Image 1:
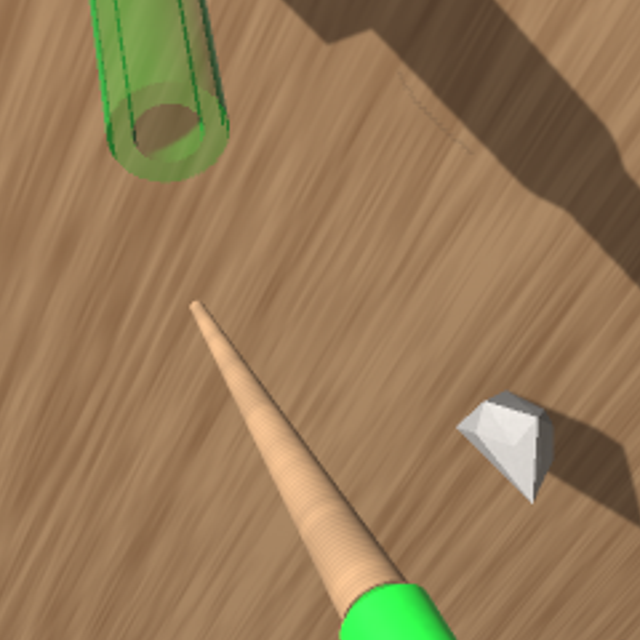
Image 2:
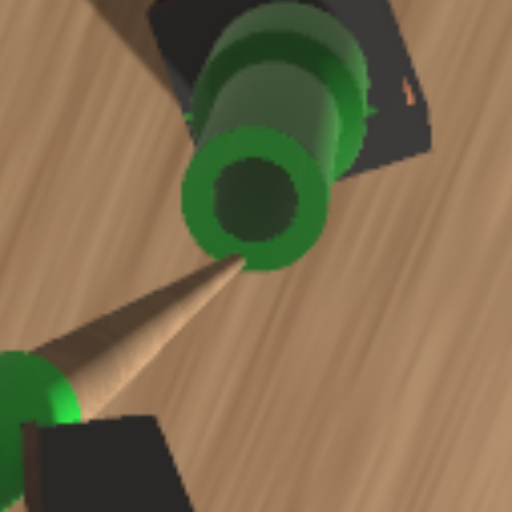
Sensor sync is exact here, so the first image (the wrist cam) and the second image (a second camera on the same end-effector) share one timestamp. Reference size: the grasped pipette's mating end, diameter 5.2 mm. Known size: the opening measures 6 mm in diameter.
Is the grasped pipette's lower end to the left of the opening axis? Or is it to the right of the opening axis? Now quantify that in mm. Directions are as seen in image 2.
left, 0.1 mm

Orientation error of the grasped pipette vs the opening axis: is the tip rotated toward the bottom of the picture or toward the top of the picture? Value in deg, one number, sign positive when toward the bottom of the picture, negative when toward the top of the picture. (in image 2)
-3

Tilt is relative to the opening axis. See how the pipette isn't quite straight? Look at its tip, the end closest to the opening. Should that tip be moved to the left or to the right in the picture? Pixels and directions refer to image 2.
Left
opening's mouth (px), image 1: [168, 133]
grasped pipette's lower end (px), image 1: [196, 305]
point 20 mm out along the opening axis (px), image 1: [194, 300]
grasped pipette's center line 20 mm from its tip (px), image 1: [302, 481]
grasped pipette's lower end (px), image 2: [236, 261]
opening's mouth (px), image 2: [254, 199]
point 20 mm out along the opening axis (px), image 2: [237, 259]
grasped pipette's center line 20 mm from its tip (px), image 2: [118, 345]
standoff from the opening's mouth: 20.6 mm
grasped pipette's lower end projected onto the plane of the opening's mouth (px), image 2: [253, 199]
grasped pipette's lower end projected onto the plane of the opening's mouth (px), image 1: [169, 133]
